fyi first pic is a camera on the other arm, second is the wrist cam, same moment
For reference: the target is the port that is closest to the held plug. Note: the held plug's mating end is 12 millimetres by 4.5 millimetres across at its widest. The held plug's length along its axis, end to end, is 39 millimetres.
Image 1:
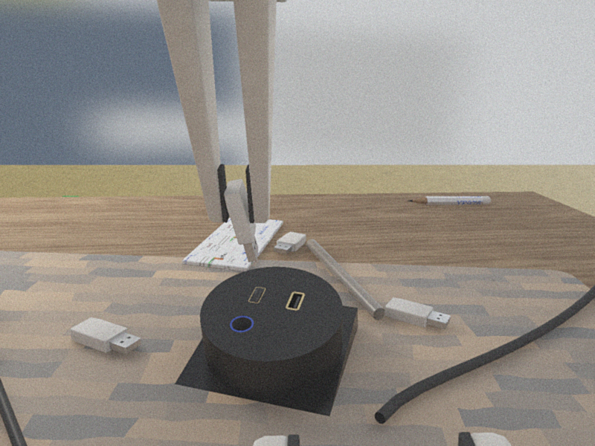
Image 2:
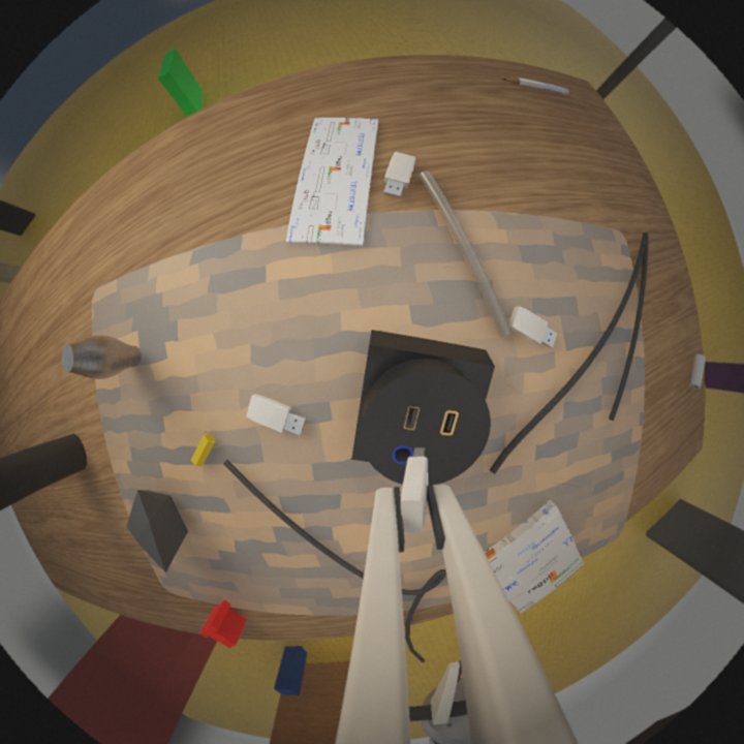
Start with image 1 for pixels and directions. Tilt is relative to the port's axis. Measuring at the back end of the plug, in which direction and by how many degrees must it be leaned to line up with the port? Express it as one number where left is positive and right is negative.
-10°
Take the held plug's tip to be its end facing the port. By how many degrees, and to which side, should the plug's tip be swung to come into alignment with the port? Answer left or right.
10 degrees, left
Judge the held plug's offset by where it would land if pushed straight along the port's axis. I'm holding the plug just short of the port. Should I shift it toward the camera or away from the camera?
I should shift it away from the camera.
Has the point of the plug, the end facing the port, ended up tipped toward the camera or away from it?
Toward the camera
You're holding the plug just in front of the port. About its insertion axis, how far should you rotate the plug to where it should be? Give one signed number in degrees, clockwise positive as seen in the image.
+15°
